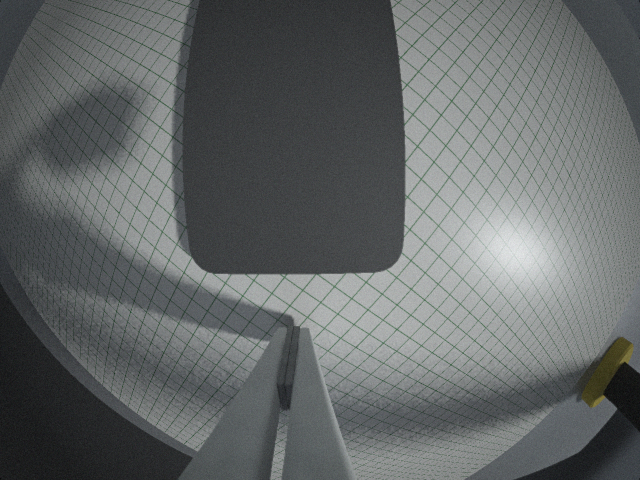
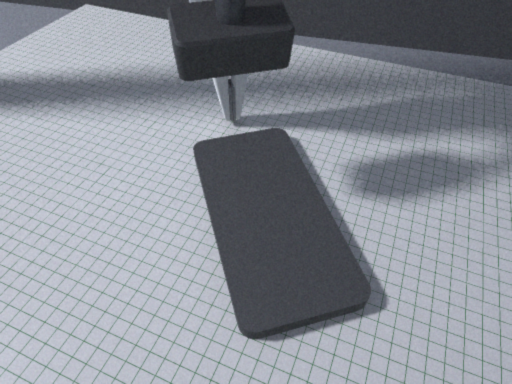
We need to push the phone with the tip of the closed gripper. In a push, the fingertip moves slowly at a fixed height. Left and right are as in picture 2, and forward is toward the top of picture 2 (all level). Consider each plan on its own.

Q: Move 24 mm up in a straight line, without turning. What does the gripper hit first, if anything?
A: Nothing

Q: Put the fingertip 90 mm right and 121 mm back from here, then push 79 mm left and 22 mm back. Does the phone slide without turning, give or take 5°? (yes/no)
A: no

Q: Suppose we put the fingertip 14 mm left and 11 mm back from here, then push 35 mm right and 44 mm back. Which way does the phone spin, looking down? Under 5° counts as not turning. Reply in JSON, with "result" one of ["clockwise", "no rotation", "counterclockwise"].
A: {"result": "clockwise"}
